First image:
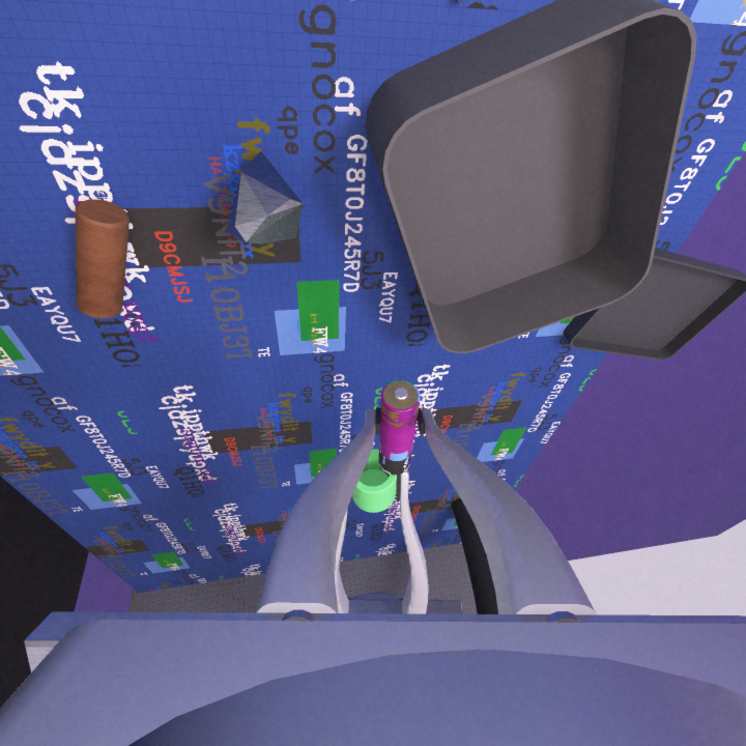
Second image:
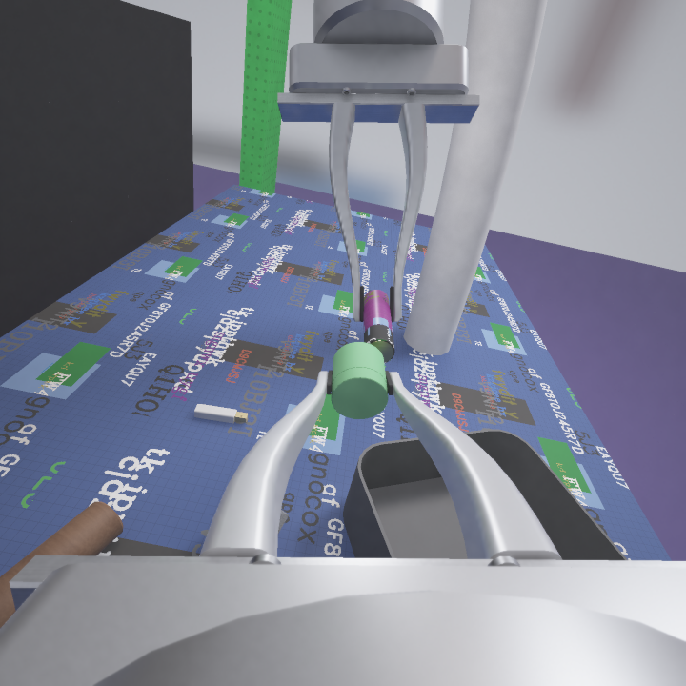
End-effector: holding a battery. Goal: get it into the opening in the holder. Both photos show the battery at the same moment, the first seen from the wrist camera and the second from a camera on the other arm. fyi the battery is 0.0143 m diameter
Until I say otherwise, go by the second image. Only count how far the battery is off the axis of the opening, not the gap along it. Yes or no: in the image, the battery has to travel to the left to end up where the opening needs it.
Yes
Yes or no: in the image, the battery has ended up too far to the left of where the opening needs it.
No
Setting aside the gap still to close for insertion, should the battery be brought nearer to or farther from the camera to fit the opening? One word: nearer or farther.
nearer
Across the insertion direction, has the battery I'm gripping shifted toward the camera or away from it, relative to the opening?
It has shifted away from the camera.
